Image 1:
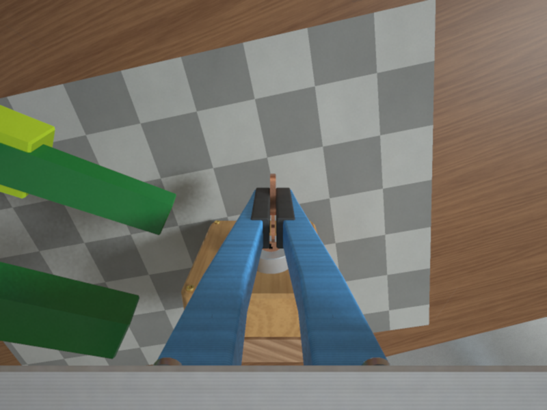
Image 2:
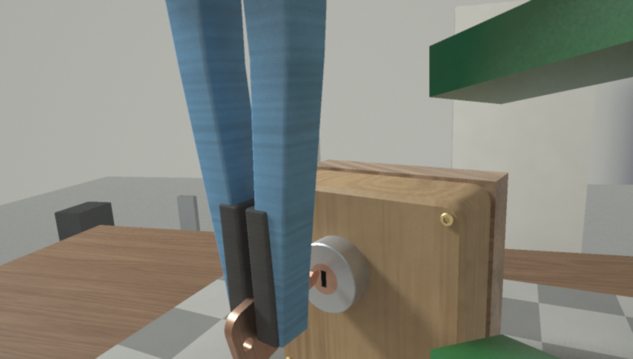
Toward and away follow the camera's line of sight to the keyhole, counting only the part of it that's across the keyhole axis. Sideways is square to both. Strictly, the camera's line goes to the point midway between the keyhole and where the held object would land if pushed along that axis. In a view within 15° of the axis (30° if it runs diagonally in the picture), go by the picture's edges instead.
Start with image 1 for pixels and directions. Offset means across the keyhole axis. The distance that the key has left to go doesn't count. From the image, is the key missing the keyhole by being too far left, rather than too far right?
No
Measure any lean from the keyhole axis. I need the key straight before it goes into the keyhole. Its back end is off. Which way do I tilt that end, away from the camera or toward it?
Toward the camera.
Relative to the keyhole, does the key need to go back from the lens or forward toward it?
Back from the lens, 3.8 mm.
